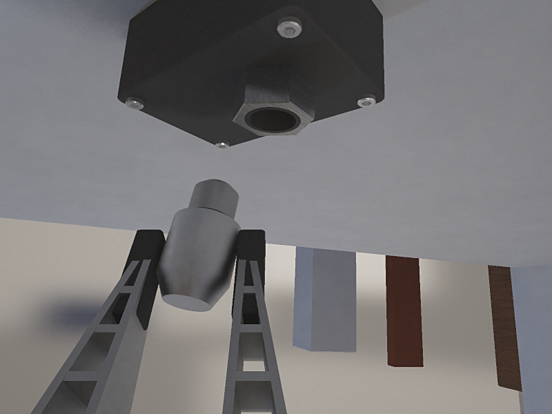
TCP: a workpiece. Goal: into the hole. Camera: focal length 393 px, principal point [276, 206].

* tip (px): [218, 188]
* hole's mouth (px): [272, 120]
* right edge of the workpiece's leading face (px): [233, 191]
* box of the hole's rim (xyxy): [249, 109, 296, 131]
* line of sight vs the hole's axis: 64°
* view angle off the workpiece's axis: 58°
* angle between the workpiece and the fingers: 16°
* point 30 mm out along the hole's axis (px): [267, 210]
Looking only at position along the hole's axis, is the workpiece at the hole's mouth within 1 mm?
no
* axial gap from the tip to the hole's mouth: 22.1 mm
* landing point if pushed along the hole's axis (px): [223, 125]
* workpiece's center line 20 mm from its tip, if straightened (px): [212, 250]
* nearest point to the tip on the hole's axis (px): [269, 186]
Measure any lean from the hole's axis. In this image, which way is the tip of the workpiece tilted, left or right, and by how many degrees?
Right, 8 degrees
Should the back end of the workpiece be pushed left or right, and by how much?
Right, 8°
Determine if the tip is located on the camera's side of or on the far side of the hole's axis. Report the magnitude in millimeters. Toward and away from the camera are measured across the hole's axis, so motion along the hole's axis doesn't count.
6.7 mm to the far side
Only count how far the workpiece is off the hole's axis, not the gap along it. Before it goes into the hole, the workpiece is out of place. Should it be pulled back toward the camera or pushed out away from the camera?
Pulled back
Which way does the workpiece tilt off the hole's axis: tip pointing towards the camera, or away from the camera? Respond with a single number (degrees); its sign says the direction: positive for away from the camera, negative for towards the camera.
+17
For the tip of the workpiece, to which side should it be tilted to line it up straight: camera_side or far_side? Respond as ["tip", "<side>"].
["tip", "camera_side"]
